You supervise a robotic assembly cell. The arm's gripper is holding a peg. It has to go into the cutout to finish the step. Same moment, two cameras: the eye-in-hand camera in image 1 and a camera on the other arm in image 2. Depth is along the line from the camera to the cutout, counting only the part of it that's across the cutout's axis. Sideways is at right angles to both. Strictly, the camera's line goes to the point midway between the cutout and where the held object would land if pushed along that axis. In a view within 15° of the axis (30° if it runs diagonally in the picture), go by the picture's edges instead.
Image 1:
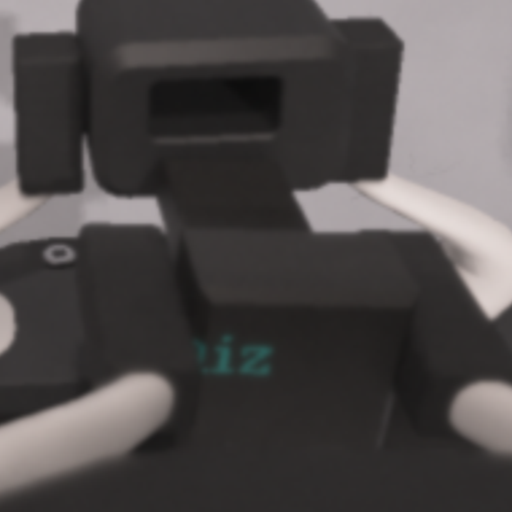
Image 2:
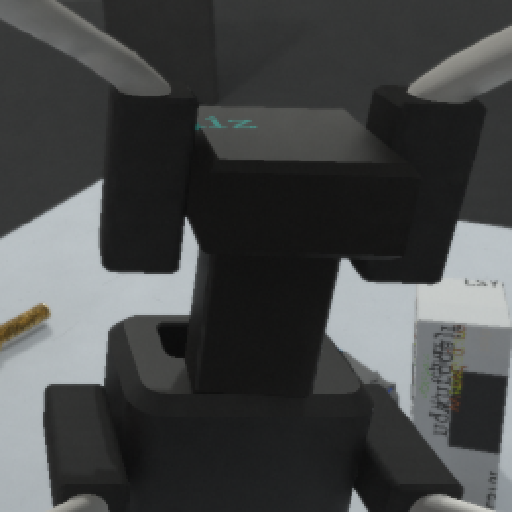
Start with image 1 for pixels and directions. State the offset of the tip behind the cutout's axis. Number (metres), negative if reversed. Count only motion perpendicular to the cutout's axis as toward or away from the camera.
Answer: 0.0091
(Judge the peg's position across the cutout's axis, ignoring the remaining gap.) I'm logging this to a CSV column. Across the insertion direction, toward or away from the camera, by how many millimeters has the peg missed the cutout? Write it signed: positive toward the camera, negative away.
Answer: -9.1
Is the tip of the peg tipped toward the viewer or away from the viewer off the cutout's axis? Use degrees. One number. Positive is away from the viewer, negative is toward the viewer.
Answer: 0
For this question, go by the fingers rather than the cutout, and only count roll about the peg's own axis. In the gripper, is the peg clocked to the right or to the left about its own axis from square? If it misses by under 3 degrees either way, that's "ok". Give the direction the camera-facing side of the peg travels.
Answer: ok
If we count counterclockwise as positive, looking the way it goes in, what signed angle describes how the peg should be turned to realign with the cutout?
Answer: 5°
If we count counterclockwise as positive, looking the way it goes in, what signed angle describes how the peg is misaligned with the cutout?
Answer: -5°
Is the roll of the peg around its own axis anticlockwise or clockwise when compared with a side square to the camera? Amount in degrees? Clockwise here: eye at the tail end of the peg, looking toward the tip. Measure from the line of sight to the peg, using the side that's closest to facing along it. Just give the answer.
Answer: Clockwise, 25 degrees
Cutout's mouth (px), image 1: [215, 109]
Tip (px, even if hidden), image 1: [216, 180]
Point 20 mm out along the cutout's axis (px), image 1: [261, 213]
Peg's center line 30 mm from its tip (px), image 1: [289, 365]
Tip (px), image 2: [245, 380]
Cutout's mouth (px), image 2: [219, 339]
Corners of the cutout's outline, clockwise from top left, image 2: [155, 323], [265, 323], [286, 356], [168, 356]
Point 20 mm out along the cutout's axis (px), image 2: [238, 203]
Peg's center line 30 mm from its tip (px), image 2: [283, 149]
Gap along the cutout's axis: 0.0005 m
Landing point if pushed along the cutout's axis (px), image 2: [245, 383]
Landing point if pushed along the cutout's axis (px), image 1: [215, 178]
